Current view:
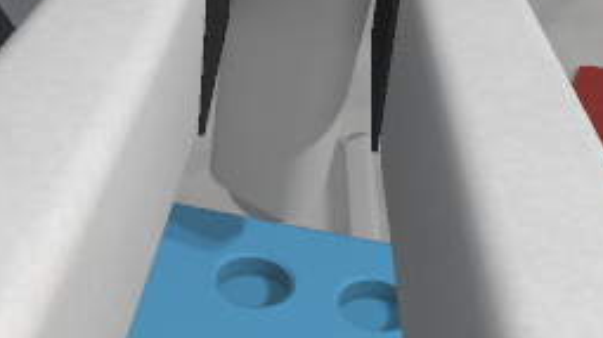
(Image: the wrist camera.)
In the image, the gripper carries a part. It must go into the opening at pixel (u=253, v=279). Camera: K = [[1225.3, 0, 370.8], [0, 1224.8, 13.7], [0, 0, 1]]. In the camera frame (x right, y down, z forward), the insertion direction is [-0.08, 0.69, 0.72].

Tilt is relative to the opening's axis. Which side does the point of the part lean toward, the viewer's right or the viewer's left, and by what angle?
The viewer's left, 4°
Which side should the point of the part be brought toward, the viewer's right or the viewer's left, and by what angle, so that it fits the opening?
The viewer's right, 4°
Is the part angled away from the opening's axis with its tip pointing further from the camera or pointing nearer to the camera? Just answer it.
Further
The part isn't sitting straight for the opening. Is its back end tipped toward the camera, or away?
Toward
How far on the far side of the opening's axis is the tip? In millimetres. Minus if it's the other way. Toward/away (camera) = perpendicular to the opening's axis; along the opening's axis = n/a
7
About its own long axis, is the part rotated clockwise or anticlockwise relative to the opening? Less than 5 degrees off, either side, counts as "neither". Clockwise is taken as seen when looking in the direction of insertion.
Clockwise
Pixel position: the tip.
[263, 196]
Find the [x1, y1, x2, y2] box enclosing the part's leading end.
[229, 171, 296, 222]
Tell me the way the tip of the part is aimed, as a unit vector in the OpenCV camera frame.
[-0.15, 0.61, 0.78]
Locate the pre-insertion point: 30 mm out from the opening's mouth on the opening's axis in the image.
[255, 160]
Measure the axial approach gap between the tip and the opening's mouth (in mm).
12
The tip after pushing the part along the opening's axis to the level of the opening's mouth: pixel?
[262, 242]
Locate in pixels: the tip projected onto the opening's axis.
[254, 233]
